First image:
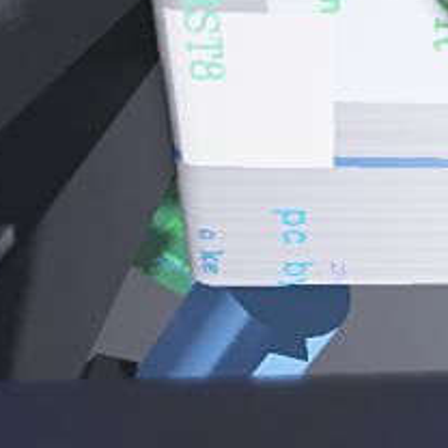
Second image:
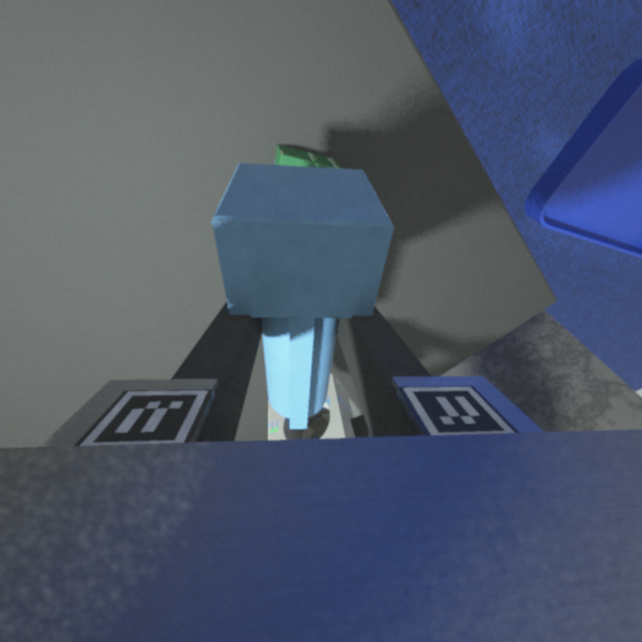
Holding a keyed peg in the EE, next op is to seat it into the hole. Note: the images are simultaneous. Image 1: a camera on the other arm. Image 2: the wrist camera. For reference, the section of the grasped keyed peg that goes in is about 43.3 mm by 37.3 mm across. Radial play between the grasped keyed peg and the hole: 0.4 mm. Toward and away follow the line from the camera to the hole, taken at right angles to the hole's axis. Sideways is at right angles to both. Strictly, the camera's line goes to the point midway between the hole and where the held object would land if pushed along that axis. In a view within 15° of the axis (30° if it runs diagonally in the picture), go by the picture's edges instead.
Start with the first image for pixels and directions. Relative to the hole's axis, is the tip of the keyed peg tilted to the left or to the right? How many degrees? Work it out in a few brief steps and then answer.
Tip at [287, 274]
30 mm back along its center line: [236, 344]
If it were straight, that would be at [289, 348]
The difference has a component of 53.2 px to the left
At about 3.7 px/mm, that's 53.2 / 3.7 = 14.4 mm
Its back end leans asin(14.4 / 30) = 29° that way, so its tip points to the right
Final answer: 29° right

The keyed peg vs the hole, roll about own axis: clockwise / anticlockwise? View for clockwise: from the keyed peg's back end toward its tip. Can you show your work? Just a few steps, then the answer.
Across its tip, its midline runs from [220, 253] to [350, 292]
Matched to the hole, that would run from [220, 249] to [350, 297]
So it's rolled about 5° clockwise
Final answer: clockwise

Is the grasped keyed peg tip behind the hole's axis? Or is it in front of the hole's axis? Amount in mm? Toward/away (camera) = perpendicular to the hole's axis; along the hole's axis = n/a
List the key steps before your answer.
The first image: tip at [287, 274], hole at [339, 159]
The second image: tip at [297, 392], hole at [306, 420]
Let g be the gap along the axis, d the offset away from the first image's camera, and s the offset to the right in the first image
s ≈ -12.4 mm
In the first image it looks 29.3 mm out along the axis: 0.77 g - 0.64 d - 0.03 s = 29.3
In the second image it looks 15.5 mm out along the axis: 0.61 g + 0.63 d + 0.48 s = 15.5
Solving: g = 36.5 mm, d = -1.3 mm
Final answer: 1.3 mm in front

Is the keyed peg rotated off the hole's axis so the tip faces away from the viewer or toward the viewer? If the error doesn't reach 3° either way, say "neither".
neither
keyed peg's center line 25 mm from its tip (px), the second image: [298, 367]
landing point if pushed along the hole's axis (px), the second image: [321, 417]
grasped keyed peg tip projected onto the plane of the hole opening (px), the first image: [284, 164]

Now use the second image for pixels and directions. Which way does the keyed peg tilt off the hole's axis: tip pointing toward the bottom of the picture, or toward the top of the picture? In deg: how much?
23° down

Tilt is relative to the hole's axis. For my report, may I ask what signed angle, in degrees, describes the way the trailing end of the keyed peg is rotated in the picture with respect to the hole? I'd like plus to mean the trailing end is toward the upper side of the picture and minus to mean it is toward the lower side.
+23°
